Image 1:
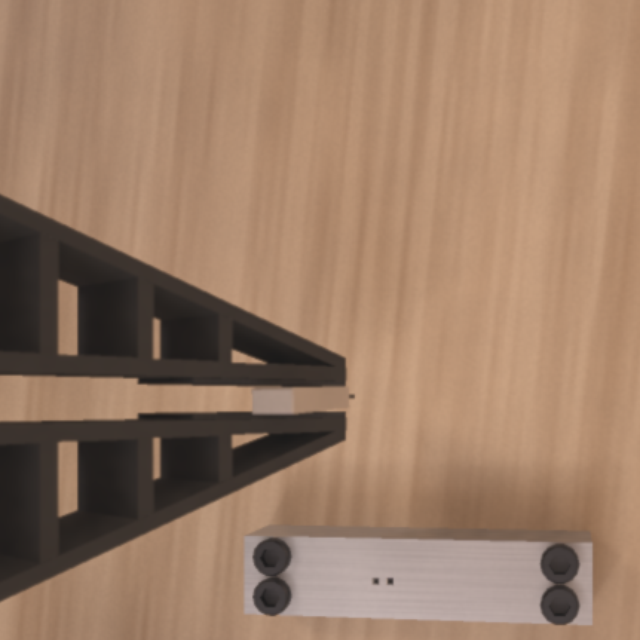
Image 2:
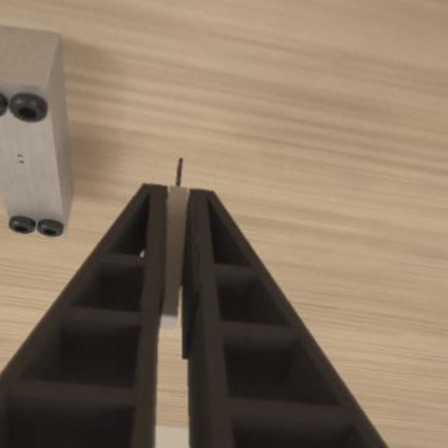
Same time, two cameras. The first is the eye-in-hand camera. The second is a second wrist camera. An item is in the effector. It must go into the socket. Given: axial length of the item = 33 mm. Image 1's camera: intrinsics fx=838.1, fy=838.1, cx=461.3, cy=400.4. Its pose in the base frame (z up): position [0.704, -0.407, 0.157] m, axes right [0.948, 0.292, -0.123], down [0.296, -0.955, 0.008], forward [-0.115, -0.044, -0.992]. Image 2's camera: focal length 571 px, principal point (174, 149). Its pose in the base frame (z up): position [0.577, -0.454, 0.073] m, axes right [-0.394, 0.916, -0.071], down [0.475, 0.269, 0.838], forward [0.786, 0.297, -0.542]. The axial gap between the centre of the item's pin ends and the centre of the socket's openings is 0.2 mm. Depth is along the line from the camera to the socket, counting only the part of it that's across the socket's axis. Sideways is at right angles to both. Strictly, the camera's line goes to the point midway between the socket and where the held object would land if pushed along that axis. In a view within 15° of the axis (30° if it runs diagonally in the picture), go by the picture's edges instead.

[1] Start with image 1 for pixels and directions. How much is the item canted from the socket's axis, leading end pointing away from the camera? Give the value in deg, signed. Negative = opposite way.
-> -3
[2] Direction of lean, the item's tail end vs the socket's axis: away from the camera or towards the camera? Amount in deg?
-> away, 3°
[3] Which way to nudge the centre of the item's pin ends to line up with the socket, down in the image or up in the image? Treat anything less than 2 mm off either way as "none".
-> down
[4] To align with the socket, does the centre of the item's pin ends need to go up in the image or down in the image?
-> down
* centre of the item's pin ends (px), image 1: (346, 396)
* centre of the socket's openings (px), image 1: (383, 581)
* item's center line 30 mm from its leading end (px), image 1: (279, 400)
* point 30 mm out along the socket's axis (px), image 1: (336, 628)
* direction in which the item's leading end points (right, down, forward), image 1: [0.18, -0.02, 0.98]
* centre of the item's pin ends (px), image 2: (180, 162)
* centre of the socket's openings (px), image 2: (20, 159)
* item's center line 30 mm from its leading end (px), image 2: (166, 308)
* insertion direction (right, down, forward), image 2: [0.07, -0.84, 0.54]
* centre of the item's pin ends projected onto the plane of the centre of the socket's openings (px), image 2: (180, 161)
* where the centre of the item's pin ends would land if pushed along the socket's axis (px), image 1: (346, 396)
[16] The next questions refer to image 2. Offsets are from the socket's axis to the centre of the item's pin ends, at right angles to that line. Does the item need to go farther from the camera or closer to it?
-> Farther from the camera, by 9.4 mm.
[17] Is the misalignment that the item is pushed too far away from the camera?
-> No
